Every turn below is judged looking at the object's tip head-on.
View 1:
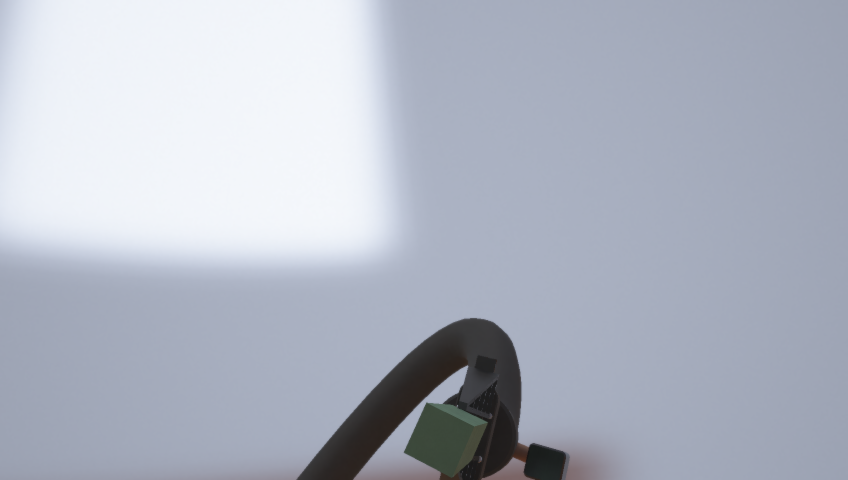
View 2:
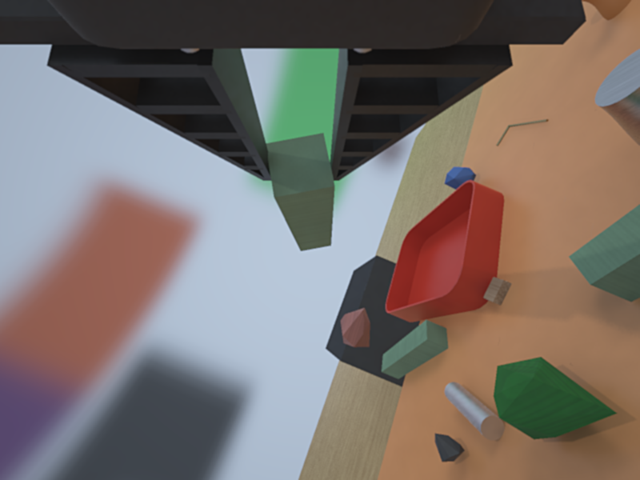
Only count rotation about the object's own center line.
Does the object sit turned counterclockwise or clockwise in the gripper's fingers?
Clockwise

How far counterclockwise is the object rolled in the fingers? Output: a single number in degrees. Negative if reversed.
-10

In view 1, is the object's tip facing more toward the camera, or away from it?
Toward
